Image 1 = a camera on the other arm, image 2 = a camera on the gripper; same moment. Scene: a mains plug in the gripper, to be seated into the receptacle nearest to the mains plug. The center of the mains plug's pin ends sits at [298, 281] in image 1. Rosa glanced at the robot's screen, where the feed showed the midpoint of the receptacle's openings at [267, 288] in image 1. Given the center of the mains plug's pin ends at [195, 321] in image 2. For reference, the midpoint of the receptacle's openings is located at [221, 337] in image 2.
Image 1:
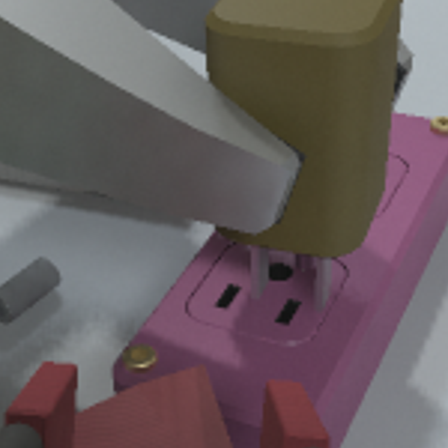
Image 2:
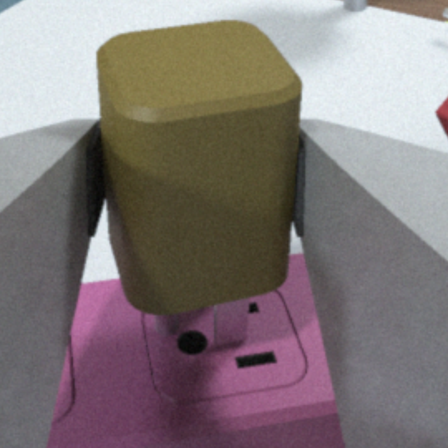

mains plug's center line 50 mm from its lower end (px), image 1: [305, 46]
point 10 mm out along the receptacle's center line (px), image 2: [222, 300]
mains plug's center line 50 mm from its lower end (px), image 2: [195, 108]
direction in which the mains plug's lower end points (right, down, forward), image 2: [0.00, 0.87, 0.50]
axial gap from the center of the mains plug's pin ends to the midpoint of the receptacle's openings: 0 mm
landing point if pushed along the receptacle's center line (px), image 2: [195, 322]
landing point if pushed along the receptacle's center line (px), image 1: [298, 282]
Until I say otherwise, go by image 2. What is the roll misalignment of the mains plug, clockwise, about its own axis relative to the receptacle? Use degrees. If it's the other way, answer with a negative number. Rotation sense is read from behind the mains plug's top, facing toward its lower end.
-4.8
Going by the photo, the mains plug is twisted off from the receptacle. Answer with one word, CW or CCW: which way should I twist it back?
CW
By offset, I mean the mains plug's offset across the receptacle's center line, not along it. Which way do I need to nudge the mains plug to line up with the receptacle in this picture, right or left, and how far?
Right, 5 mm
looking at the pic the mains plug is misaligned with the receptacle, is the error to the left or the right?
to the left
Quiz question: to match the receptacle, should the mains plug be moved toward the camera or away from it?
Toward it
